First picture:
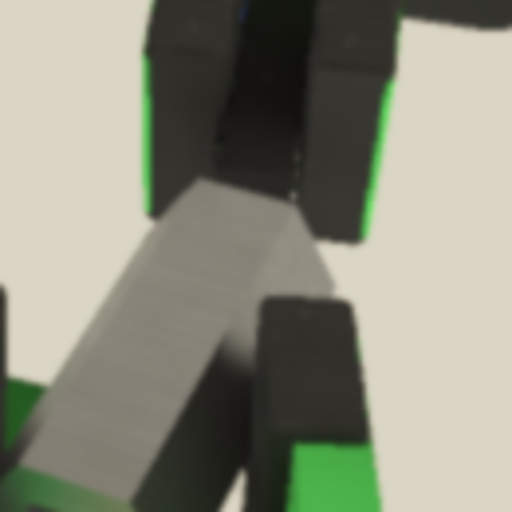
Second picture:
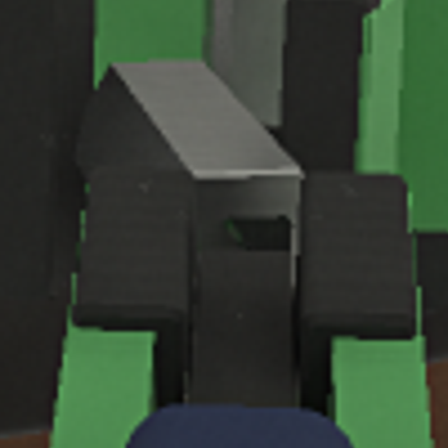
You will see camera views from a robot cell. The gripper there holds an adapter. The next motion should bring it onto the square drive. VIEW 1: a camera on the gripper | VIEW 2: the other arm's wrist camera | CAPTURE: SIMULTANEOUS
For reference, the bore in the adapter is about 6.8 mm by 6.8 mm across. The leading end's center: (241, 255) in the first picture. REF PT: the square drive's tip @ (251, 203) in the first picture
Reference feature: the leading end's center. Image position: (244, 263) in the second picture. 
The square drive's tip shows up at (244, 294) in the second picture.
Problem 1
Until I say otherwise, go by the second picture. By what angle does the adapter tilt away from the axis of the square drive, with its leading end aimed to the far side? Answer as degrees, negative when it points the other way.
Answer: 0

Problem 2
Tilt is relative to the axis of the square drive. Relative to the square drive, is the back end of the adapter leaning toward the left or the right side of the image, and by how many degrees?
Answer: Toward the left side, 14 degrees

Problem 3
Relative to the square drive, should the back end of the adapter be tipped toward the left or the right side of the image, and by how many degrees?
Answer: Toward the right side, 14 degrees
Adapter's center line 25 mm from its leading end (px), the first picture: (116, 474)
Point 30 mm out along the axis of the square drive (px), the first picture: (206, 476)
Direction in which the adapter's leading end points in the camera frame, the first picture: [0.46, -0.60, 0.66]
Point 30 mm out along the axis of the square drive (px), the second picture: (247, 170)
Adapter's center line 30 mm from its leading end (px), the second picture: (160, 146)
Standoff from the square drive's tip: 7 mm
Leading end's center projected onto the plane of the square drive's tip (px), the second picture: (243, 294)
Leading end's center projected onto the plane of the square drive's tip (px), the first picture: (250, 203)

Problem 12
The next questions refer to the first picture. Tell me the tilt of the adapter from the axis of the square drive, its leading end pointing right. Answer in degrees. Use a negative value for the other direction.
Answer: +14

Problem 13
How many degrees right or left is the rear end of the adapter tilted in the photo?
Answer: 14° left.
